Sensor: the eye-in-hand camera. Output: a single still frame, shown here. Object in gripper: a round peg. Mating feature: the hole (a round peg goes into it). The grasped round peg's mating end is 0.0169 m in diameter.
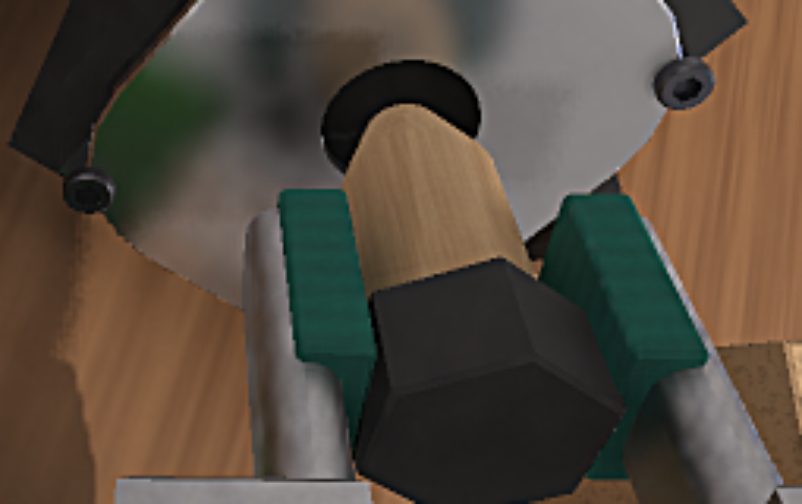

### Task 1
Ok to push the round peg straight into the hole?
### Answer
Yes. It's lined up and straight, so push it straight in.
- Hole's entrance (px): [400, 126]
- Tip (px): [402, 134]
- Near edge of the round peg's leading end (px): [394, 105]
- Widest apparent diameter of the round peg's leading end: 76 px
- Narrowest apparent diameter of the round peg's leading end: 57 px
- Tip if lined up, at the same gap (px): [402, 134]
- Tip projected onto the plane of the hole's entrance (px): [400, 127]
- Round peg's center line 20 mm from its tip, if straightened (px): [434, 253]
